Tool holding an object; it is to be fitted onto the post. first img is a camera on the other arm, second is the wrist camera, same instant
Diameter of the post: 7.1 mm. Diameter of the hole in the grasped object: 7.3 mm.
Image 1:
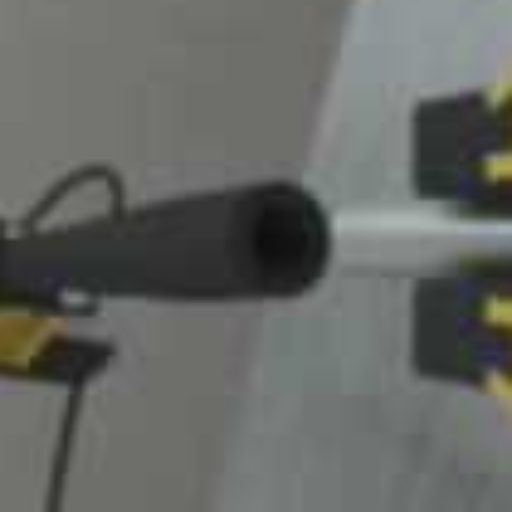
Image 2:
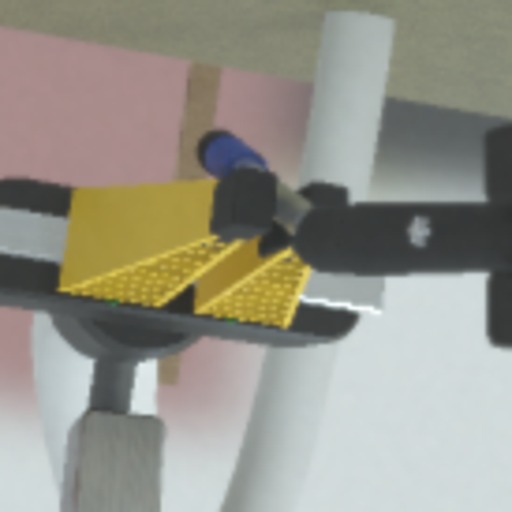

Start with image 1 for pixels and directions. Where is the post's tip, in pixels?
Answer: (355, 238)

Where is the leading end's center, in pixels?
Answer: (281, 240)

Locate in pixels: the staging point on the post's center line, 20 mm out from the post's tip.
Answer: (216, 238)

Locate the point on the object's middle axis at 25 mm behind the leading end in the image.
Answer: (174, 249)

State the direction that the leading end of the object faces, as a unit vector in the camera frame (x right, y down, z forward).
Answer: [0.37, -0.05, -0.93]

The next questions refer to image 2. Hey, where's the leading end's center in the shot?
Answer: (326, 239)

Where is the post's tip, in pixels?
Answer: (310, 226)

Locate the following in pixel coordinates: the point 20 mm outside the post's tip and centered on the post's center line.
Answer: (345, 253)

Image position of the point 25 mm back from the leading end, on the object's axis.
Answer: (376, 238)

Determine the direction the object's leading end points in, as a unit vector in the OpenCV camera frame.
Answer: [-0.23, 0.01, 0.97]

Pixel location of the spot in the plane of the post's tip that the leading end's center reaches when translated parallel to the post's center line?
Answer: (310, 226)

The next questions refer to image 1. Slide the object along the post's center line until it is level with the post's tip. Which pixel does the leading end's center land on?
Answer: (355, 240)

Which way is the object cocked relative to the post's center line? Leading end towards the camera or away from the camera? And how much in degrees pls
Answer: 15° towards

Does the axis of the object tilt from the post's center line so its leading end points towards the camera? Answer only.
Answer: yes

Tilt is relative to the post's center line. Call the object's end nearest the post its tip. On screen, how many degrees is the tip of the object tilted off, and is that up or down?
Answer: 3°, up

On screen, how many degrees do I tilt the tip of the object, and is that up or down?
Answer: 3°, down
